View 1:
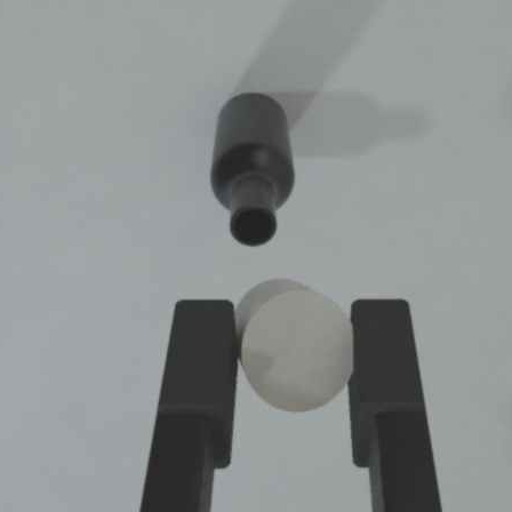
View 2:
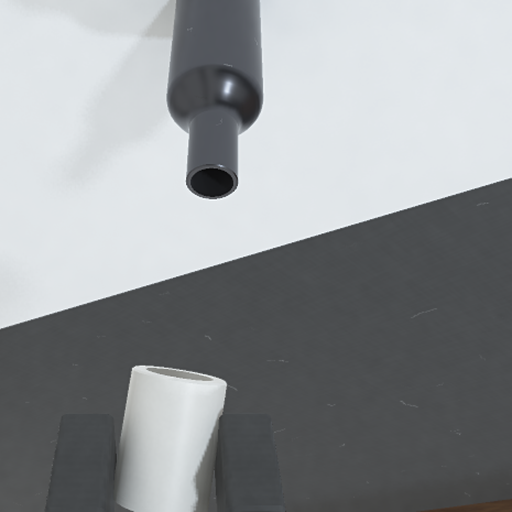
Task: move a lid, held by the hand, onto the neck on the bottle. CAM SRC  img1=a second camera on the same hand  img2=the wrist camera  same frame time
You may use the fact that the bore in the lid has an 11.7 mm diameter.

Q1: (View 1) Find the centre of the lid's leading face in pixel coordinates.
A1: (279, 327)
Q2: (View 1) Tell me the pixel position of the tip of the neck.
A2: (253, 226)
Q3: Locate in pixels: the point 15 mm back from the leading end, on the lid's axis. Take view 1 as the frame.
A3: (293, 342)
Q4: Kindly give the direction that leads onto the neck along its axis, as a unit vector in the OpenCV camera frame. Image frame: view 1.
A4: [-0.09, -0.34, 0.94]
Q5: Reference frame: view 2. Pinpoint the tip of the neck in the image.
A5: (211, 182)
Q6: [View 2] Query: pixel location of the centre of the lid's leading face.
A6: (179, 374)
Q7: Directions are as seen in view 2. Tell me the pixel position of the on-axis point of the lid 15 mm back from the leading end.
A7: (165, 464)
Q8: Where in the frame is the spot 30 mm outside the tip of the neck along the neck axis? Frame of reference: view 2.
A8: (207, 312)
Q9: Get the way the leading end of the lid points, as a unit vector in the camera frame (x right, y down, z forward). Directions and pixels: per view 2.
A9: [0.16, -0.98, 0.11]
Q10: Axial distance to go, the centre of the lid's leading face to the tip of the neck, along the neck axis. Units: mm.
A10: 40 mm
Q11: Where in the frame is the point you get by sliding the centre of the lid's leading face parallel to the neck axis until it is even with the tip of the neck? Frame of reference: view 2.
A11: (190, 193)
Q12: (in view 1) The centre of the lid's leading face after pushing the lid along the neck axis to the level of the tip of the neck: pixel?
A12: (271, 211)
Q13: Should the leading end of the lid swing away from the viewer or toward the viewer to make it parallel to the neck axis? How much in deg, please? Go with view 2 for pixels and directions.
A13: away, 29°
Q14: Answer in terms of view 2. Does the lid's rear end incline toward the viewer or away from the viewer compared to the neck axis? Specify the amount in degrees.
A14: away, 29°
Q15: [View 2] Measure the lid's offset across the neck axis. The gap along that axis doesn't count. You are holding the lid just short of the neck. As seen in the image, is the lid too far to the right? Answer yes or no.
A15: No
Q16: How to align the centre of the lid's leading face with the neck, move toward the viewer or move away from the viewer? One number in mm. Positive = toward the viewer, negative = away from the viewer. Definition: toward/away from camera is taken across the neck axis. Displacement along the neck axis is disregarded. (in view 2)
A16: 3
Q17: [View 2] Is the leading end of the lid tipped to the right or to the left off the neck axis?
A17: right
